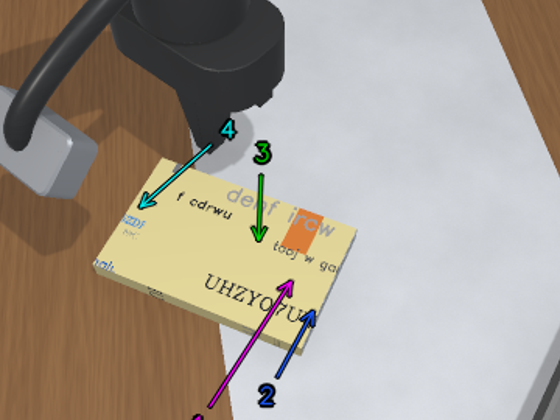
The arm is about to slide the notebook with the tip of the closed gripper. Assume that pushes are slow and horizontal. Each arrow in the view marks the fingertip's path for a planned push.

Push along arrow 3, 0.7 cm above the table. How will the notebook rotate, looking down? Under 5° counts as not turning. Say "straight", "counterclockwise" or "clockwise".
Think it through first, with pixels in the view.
The push goes from [261, 175] to [258, 240].
In the view, it goes mostly down.
The center of mass is at [227, 251].
The push's line passes right of the center of mass.
Pushing down, right of the center of mass, turns it clockwise.
Answer: clockwise
